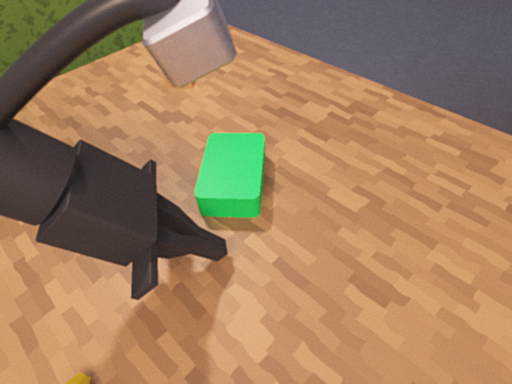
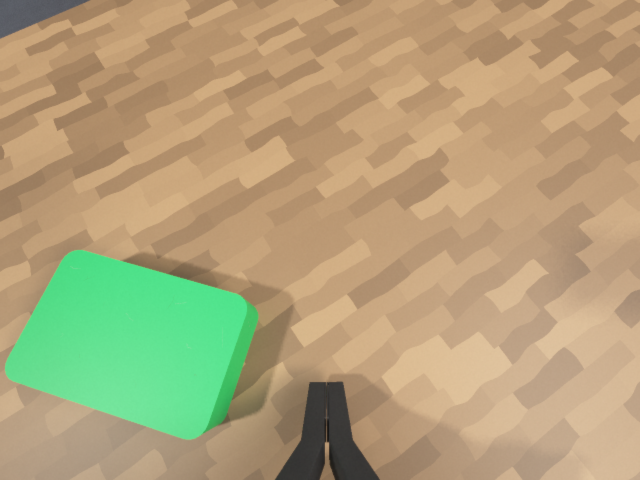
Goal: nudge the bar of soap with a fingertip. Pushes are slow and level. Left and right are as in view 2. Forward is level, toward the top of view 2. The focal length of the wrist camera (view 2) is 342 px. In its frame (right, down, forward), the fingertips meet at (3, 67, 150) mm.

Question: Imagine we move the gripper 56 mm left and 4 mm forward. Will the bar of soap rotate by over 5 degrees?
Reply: Yes
